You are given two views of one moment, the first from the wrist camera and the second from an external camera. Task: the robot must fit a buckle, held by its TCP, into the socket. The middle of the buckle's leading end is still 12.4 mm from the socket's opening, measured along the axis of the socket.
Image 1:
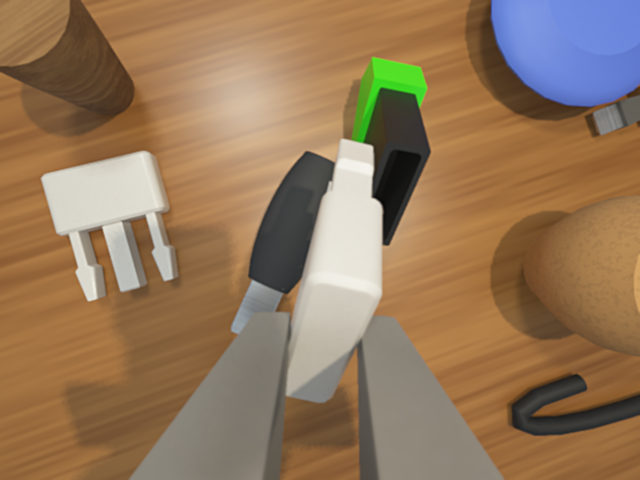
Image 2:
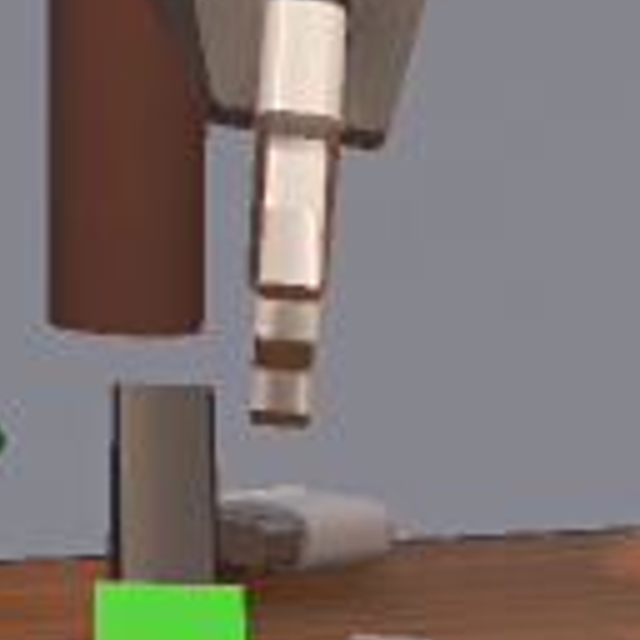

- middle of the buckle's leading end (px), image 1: (342, 194)
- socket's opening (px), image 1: (388, 200)
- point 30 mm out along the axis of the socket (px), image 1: (397, 284)
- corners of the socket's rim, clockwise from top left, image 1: (391, 148), (423, 154), (385, 241), (359, 237)
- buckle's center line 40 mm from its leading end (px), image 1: (323, 336)
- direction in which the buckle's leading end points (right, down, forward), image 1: [0.12, -0.67, 0.73]
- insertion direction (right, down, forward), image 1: [0.05, -0.71, 0.70]
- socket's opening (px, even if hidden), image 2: (159, 478)
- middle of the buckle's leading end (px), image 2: (284, 357)
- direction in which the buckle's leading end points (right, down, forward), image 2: [0.04, 0.88, -0.47]
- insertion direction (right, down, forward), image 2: [0.12, 0.87, -0.49]
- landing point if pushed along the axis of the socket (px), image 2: (287, 436)
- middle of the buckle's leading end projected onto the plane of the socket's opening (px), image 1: (342, 164)
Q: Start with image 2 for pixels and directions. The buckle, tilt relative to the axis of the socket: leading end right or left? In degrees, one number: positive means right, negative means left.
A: -5
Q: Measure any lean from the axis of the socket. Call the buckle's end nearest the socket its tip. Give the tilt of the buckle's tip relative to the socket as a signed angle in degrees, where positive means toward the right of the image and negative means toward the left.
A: -5°
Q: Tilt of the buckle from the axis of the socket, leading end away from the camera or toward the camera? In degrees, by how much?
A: away, 2°
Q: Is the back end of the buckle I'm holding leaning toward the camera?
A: Yes.
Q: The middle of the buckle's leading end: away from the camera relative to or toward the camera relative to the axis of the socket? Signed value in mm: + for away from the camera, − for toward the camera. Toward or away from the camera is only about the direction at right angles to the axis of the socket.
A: -8
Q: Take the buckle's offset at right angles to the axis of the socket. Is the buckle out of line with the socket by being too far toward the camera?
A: Yes
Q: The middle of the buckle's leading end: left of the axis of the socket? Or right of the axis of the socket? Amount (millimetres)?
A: right, 16 mm
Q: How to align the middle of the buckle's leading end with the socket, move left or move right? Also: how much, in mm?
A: left, 16 mm
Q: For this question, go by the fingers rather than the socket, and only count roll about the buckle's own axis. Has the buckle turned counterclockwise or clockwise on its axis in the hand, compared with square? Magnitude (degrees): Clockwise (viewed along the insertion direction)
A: clockwise, 10°
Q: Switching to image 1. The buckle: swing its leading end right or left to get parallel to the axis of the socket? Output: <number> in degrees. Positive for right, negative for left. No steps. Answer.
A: -4
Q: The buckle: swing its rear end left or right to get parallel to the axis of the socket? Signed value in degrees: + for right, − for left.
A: 4
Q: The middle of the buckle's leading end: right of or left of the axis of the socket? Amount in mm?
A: left, 12 mm
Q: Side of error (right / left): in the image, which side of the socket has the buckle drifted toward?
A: Left
